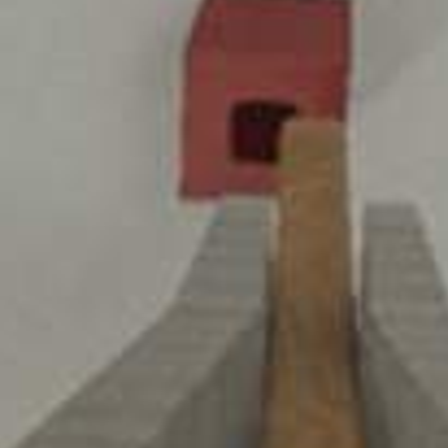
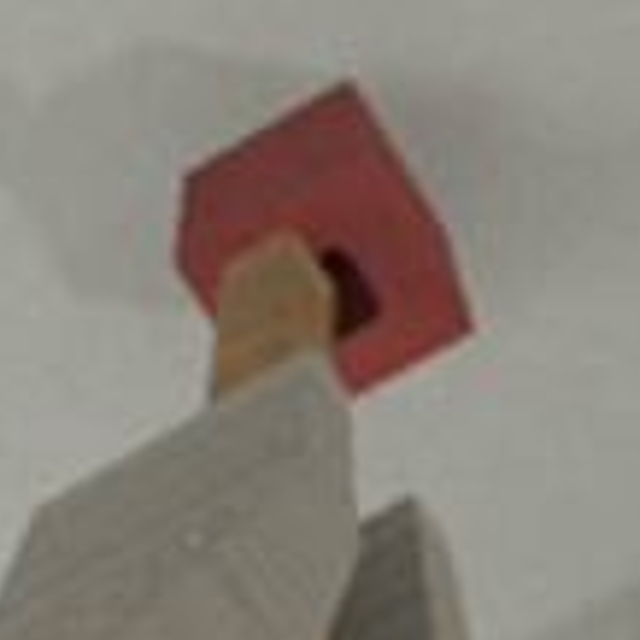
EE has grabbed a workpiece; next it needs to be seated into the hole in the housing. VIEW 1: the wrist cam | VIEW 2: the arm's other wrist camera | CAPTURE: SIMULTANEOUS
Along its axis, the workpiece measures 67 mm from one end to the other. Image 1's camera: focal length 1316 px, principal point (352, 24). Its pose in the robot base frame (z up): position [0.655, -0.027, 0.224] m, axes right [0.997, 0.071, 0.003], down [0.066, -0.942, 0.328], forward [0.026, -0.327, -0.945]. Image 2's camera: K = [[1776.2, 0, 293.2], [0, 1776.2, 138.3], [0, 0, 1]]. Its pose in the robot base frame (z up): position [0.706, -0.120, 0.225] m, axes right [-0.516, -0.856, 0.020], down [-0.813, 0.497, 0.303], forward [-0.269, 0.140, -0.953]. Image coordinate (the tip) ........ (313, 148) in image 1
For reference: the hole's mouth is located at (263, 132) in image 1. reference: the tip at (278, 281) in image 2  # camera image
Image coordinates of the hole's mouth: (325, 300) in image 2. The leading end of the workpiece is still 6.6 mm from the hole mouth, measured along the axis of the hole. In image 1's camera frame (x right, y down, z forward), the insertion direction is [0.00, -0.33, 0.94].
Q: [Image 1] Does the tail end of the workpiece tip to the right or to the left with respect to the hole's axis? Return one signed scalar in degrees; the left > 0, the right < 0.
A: -1

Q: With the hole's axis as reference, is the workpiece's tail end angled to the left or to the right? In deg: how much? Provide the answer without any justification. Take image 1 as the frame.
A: right, 1°

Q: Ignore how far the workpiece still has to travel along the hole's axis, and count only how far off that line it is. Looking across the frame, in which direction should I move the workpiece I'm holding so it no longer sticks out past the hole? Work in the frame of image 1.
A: To the left.

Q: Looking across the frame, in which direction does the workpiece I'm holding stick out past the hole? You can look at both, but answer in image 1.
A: To the right.

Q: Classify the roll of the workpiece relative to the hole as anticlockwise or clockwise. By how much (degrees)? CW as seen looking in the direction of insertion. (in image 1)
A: anticlockwise, 1°

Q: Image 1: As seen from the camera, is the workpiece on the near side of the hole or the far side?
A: near

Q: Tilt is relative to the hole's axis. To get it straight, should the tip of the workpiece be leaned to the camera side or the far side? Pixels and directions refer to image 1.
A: Lean it 2° to the camera side.

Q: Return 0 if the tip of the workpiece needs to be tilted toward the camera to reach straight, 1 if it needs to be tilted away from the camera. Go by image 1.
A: 0
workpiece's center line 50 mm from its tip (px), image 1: (311, 387)
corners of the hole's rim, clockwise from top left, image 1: (230, 98), (300, 102), (296, 166), (227, 162)
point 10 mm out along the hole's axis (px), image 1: (258, 168)
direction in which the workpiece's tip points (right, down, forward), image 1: [-0.02, -0.30, 0.96]
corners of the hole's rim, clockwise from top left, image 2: (260, 286), (342, 240), (390, 315), (309, 360)
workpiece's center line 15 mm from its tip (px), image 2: (272, 355)
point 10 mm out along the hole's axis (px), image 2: (329, 346)
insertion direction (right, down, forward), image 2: [-0.02, -0.30, 0.95]
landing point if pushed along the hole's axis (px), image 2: (277, 254)
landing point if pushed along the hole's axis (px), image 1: (314, 125)
